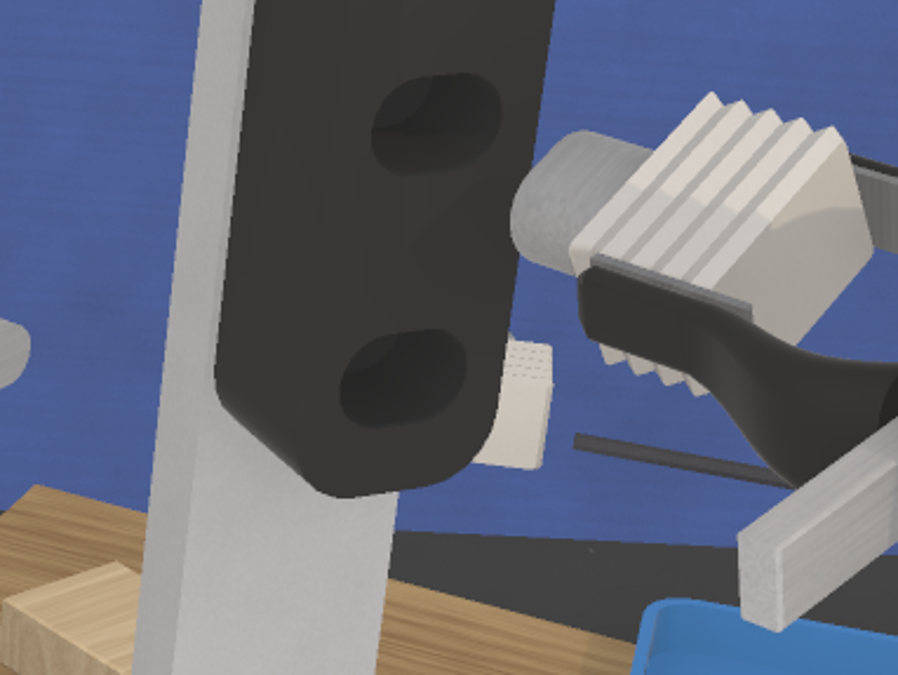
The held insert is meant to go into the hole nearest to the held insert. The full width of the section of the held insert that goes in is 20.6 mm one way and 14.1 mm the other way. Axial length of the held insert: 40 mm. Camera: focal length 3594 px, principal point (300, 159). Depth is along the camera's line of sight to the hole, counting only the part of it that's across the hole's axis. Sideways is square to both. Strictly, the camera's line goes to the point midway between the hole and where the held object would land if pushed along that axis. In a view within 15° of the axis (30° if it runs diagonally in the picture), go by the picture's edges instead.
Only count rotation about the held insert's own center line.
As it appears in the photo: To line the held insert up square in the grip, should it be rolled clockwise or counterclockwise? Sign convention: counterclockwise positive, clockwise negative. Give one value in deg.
-17

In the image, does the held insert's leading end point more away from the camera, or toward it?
Away
